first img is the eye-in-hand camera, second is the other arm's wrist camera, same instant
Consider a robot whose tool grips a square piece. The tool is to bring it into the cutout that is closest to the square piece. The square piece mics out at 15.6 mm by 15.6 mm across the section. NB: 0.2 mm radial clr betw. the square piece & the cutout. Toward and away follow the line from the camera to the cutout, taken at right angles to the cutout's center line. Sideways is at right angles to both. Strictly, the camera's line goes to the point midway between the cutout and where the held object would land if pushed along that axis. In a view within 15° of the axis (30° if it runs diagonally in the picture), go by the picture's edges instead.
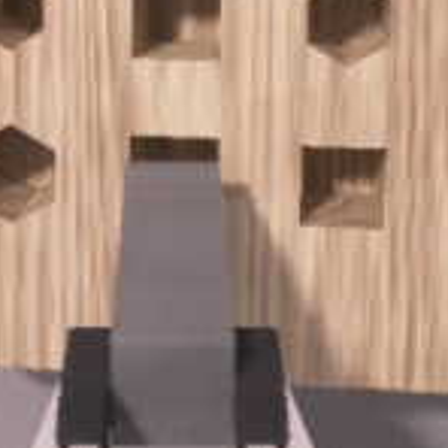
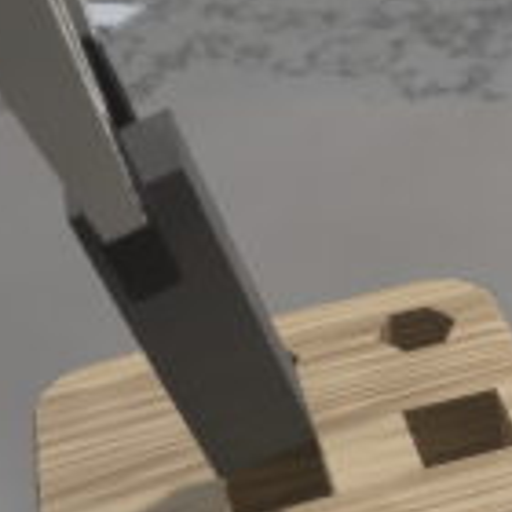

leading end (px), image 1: (172, 202)
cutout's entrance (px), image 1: (174, 180)
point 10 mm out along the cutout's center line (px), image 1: (168, 198)
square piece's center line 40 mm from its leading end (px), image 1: (172, 349)
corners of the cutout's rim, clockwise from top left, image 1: (130, 135), (219, 139), (218, 225), (130, 221)
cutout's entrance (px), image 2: (274, 475)
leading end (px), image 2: (258, 423)
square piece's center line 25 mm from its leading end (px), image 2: (193, 302)
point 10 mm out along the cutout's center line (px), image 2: (261, 423)
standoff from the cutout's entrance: 10.8 mm
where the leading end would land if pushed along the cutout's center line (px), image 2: (272, 479)
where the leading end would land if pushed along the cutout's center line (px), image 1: (178, 183)
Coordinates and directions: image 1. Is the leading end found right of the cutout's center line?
yes
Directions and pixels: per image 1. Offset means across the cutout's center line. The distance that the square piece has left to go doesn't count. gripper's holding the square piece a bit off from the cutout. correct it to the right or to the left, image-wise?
to the left
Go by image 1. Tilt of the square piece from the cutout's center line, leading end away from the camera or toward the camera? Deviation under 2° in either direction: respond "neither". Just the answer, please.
toward
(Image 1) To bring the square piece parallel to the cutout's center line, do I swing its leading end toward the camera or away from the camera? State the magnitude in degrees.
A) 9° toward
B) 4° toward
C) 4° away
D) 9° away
D
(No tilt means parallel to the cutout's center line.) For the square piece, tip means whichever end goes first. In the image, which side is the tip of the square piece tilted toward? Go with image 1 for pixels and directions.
Left
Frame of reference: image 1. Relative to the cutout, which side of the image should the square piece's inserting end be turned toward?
Right
